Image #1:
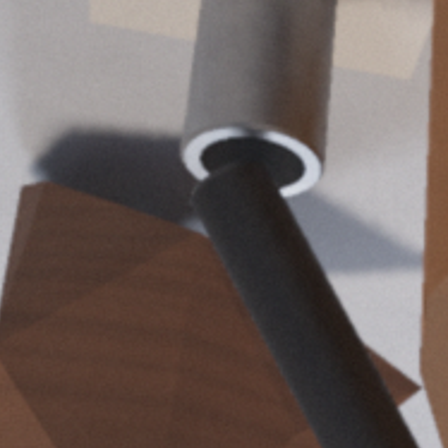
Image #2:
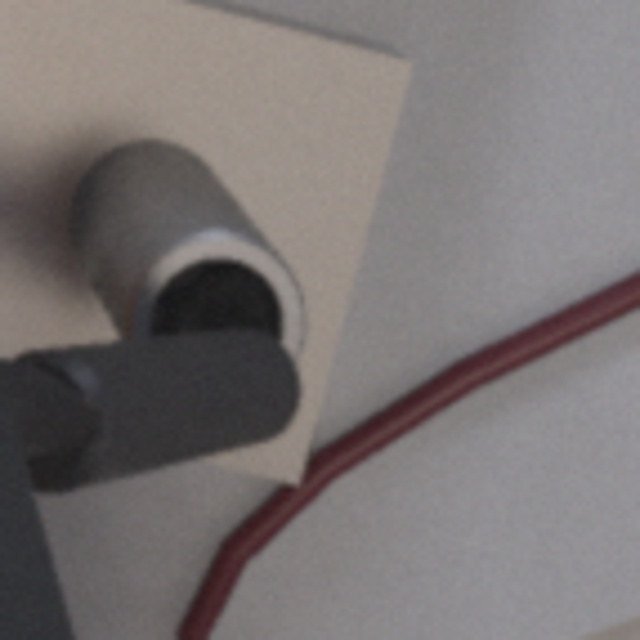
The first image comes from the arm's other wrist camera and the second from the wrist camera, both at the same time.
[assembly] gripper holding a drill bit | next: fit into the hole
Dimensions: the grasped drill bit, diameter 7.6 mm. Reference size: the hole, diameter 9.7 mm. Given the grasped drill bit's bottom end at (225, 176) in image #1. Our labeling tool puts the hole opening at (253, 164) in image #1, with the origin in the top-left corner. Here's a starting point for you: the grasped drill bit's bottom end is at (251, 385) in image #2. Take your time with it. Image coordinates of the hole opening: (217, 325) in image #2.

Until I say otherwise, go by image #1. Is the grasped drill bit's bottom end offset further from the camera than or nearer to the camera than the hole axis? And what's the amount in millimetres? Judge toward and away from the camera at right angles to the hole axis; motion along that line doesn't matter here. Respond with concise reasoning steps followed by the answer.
Image #1: leading end at (225, 176), hole at (253, 164)
Image #2: leading end at (251, 385), hole at (217, 325)
Let g be the gap along the axis, d the offset away from image #1's camera, and s the offset to the right in image #1
s ≈ -2.3 mm
In image #1 it looks 1.4 mm out along the axis: 0.86 g + 0.51 d + 0.01 s = 1.4
In image #2 it looks 4.5 mm out along the axis: 0.38 g - 0.65 d - 0.66 s = 4.5
Solving: g = 3.2 mm, d = -2.7 mm
=> 2.7 mm nearer
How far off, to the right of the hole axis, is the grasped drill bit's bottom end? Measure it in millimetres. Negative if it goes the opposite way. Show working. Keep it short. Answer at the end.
Leading end at (225, 176), hole at (253, 164)
Gap along the axis ≈ 3.2 mm
Pushed straight in, it lands at (228, 146)
Its miss has a component of 26.3 px to the left
Scale that way ≈ 11.26 px/mm
Offset = 26.3 / 11.26 = 2.3 mm
=> -2.3
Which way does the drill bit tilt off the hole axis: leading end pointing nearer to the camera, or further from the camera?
nearer
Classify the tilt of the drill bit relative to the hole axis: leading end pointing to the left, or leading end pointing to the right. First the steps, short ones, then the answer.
Leading end at (225, 176)
20 mm back along its center line: (329, 371)
If it were straight, that would be at (201, 383)
The difference has a component of 128.0 px to the right
At about 11.95 px/mm, that's 128.0 / 11.95 = 10.7 mm
Its back end leans asin(10.7 / 20) = 32° that way, so its leading end points to the left
=> left
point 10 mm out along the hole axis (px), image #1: (243, 259)
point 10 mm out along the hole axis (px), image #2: (249, 376)
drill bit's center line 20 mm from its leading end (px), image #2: (157, 401)
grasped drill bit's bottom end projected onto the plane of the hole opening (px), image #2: (240, 368)
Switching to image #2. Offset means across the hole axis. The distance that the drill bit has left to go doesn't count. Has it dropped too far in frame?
Yes
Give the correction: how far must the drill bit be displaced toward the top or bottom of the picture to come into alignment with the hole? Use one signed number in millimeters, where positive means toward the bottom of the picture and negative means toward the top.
-3.1 mm
